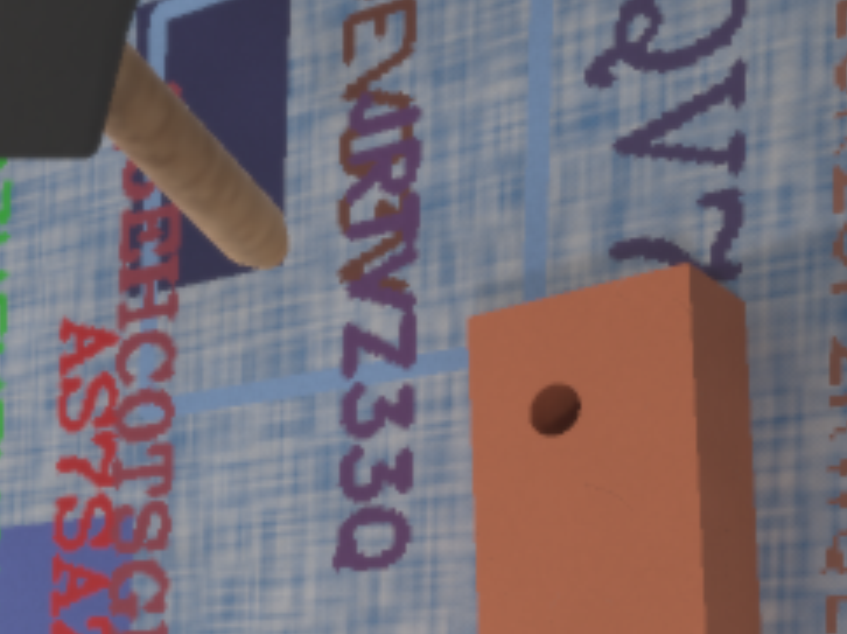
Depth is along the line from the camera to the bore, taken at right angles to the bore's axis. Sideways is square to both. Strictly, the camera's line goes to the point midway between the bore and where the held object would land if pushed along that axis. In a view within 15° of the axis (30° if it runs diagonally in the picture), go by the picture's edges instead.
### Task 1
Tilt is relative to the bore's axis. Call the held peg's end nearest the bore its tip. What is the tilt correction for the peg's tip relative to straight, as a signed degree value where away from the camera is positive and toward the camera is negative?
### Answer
-4°
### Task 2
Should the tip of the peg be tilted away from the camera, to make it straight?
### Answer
No
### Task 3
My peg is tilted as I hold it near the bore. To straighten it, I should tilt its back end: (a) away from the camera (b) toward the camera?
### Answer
a
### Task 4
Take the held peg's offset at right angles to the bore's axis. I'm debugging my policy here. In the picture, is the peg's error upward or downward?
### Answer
Upward
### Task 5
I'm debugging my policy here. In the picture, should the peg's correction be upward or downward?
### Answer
Downward
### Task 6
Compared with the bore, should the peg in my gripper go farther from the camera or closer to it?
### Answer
It should go farther from the camera.
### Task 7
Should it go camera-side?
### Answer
No.
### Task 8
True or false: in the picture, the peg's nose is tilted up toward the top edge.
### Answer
False
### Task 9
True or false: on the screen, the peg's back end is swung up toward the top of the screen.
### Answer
True
